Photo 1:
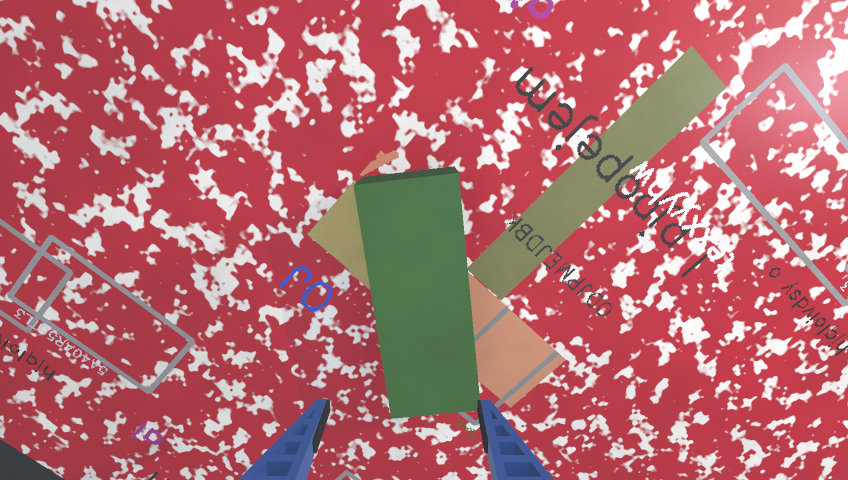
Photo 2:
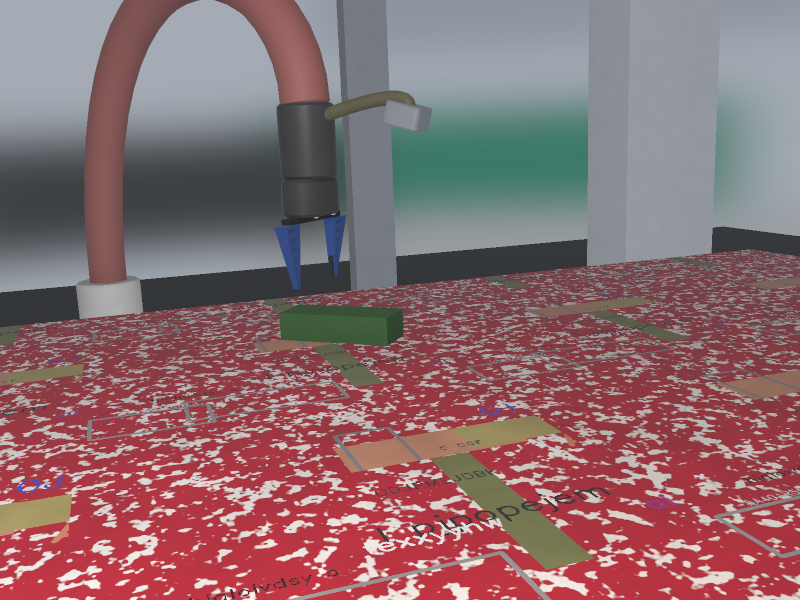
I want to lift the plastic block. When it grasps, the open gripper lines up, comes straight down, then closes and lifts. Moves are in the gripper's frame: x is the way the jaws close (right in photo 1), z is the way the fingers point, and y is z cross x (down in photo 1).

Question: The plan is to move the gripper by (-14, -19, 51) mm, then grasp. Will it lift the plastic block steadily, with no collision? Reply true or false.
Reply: false

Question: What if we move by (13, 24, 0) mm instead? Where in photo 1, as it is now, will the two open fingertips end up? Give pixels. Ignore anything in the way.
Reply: (360, 449) and (502, 450)

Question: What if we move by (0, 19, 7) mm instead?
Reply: (335, 430) and (474, 430)

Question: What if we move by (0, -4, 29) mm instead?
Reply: (342, 361) and (470, 361)

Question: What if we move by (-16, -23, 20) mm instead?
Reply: (303, 336) and (440, 337)

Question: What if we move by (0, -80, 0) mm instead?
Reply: (317, 231) and (483, 231)

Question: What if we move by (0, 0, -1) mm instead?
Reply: (329, 406) and (477, 406)

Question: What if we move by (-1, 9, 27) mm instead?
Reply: (341, 386) and (469, 386)
